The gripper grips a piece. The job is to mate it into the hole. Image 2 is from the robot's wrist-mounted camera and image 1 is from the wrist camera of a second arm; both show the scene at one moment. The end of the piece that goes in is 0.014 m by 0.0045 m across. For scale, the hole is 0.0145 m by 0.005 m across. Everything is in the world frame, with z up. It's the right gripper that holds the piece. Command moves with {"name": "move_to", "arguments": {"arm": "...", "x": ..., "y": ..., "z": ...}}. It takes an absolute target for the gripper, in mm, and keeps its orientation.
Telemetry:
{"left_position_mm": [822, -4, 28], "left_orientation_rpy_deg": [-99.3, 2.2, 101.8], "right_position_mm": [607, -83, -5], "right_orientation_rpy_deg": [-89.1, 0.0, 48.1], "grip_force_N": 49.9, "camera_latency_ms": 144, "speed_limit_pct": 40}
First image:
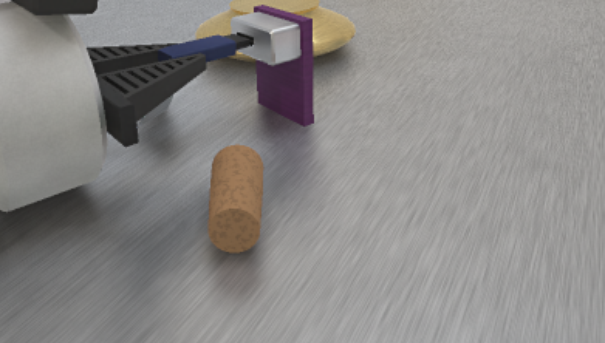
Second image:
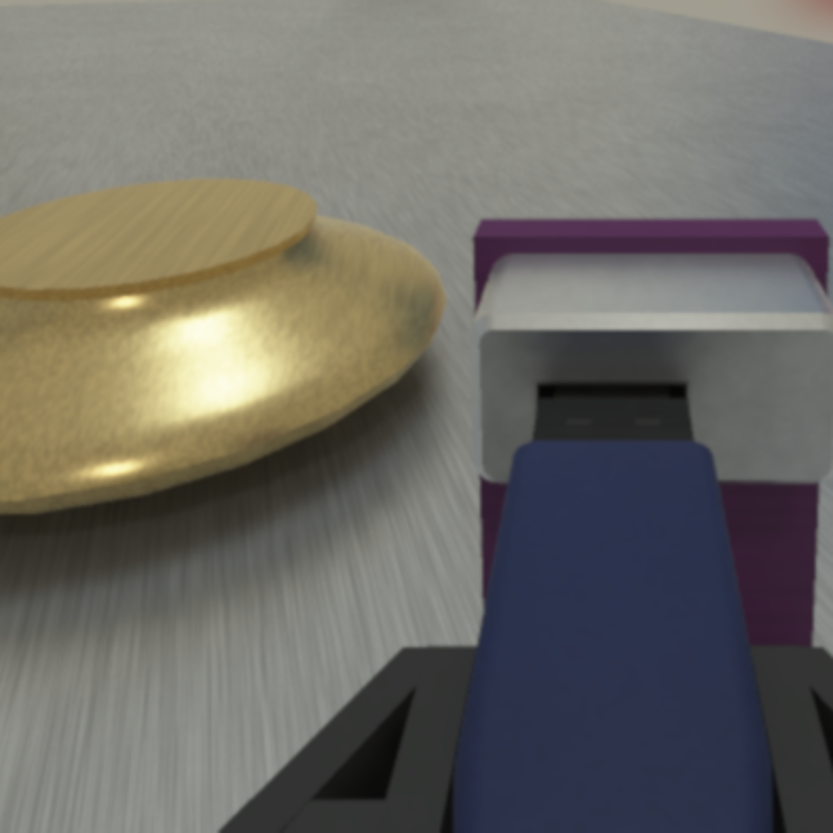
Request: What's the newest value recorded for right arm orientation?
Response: [-89.1, 0.0, 48.1]
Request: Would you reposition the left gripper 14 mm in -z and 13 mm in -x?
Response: {"name": "move_to", "arguments": {"arm": "left", "x": 809, "y": -4, "z": 14}}
